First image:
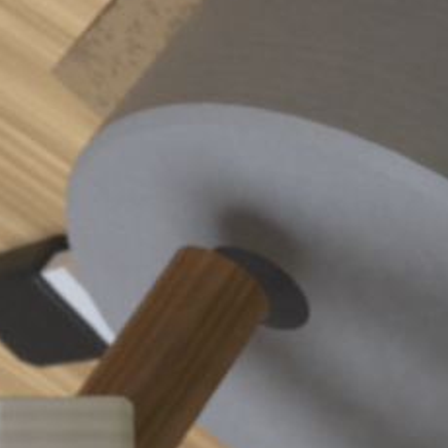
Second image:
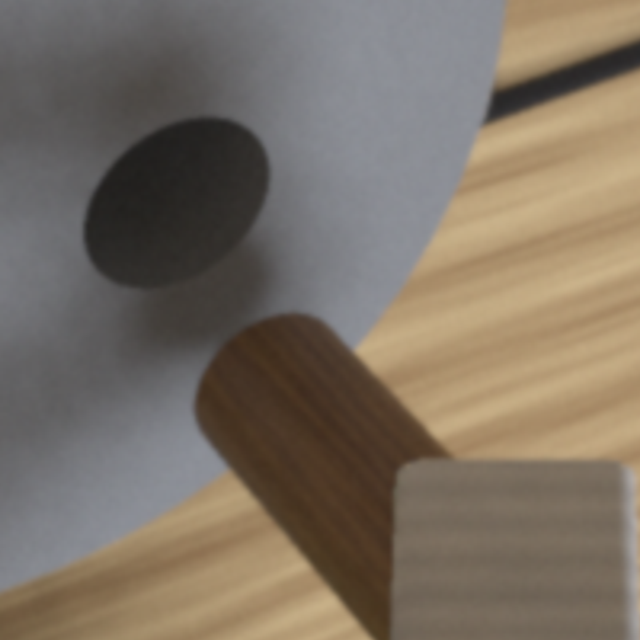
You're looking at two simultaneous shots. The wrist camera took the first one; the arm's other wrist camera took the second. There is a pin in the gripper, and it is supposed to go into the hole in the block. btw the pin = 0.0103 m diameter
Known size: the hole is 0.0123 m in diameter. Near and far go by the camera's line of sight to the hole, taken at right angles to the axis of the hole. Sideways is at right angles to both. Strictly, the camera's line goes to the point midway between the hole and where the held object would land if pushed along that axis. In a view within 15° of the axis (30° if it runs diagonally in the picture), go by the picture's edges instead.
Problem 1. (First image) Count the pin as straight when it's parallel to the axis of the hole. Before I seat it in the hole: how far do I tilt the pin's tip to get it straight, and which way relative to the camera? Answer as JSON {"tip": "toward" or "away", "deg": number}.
{"tip": "away", "deg": 6}

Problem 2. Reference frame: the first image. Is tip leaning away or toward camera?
toward

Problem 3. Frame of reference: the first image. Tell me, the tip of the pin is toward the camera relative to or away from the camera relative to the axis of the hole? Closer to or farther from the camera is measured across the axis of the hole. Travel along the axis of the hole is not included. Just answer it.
toward
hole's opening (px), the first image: (255, 289)
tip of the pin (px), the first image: (222, 282)
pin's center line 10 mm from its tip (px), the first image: (164, 366)
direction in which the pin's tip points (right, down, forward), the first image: [0.56, -0.79, 0.26]
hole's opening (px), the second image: (178, 205)
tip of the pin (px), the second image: (269, 384)
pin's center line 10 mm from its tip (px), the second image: (352, 478)
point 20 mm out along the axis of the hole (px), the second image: (352, 419)
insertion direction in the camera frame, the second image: [-0.55, -0.65, 0.53]
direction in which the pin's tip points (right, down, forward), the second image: [-0.56, -0.57, 0.60]
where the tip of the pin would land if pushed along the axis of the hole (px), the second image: (214, 315)
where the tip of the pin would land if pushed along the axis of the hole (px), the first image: (259, 229)

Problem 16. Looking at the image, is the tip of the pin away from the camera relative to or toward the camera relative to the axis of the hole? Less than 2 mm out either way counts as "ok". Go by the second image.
away

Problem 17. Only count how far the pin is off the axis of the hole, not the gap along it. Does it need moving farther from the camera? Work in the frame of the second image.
No.
